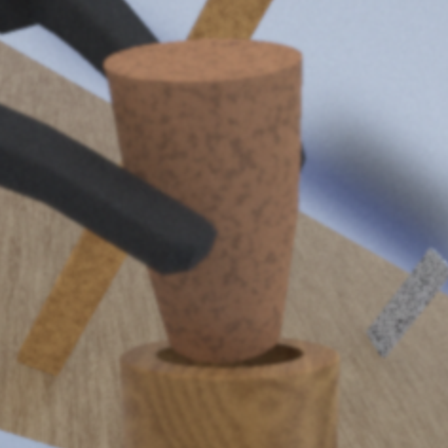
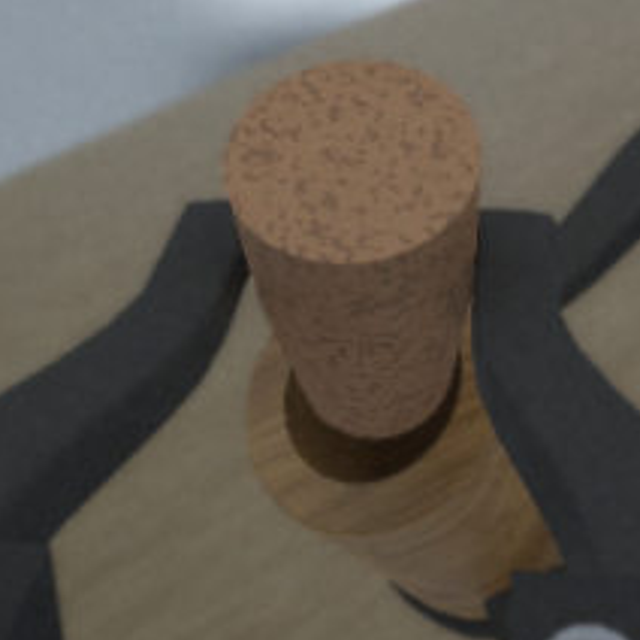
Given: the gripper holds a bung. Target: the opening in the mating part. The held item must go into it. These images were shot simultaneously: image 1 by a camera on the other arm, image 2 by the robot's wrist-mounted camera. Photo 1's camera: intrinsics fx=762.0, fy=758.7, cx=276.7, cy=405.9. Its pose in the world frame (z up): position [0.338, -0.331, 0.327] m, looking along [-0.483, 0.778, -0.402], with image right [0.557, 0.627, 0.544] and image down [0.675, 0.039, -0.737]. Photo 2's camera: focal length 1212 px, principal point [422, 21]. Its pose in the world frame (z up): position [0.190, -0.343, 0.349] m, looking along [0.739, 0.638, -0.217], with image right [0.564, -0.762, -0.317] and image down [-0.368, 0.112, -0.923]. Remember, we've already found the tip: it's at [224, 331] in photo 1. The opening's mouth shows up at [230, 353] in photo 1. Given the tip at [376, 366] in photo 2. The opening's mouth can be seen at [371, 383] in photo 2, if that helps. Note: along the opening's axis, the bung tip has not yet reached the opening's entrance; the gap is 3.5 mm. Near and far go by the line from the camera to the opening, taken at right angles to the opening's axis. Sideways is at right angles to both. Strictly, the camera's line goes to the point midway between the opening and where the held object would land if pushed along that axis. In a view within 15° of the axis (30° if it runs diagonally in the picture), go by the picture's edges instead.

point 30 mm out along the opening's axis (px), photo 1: [226, 141]
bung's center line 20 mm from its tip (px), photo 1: [214, 198]
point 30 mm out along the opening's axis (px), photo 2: [243, 267]
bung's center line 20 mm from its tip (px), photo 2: [364, 263]
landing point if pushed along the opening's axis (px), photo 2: [389, 378]
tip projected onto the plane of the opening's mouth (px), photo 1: [224, 355]
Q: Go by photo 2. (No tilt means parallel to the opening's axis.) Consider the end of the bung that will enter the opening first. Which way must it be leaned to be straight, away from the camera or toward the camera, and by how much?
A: Toward the camera, 10.0°
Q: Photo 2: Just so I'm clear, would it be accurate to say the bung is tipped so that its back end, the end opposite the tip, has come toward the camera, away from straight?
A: Yes
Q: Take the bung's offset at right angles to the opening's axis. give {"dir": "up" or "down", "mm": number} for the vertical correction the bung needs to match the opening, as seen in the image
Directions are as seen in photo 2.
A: {"dir": "down", "mm": 1.8}
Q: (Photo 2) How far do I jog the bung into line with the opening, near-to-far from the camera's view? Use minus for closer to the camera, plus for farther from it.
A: +1.4 mm
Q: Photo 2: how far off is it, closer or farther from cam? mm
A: closer, 1.4 mm
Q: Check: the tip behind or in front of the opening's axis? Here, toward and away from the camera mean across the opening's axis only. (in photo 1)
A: in front
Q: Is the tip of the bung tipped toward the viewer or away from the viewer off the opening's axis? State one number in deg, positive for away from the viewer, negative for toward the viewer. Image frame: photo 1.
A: 21.0
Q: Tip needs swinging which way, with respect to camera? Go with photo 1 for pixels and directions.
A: Toward the camera.
